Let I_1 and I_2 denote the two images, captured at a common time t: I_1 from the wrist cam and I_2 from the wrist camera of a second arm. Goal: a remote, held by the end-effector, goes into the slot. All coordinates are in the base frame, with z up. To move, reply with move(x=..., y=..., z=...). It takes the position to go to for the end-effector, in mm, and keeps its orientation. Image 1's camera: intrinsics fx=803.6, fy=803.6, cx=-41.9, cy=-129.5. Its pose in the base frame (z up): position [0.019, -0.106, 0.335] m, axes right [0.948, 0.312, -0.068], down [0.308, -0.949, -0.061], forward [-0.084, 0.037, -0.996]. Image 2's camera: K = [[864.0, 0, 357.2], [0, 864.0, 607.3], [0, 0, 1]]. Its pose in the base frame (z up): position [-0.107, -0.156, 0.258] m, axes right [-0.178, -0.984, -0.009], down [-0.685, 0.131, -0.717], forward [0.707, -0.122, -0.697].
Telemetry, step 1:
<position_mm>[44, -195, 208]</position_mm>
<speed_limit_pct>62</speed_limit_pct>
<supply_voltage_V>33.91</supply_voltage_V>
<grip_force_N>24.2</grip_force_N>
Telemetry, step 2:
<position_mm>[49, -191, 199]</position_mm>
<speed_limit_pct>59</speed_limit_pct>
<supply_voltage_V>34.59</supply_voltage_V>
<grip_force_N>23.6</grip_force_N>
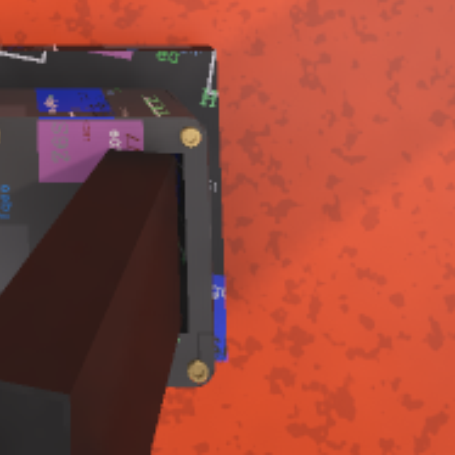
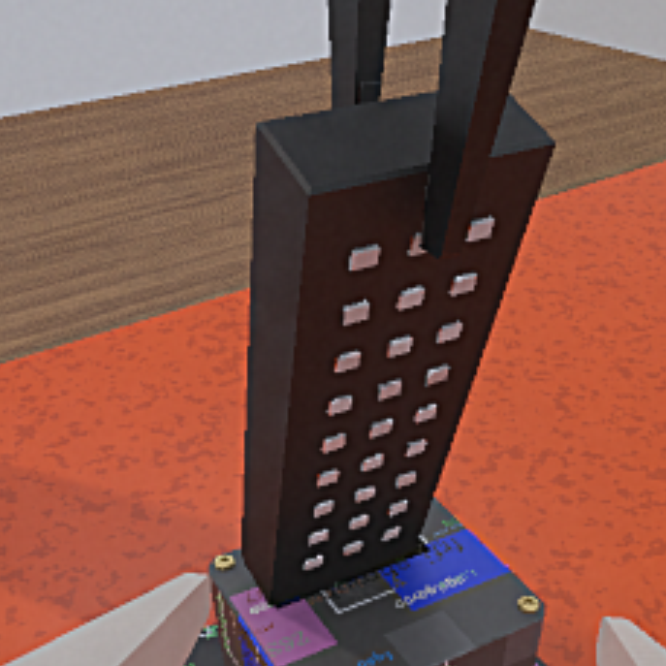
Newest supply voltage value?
34.59 V
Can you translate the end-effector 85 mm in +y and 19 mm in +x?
move(x=68, y=-106, z=199)
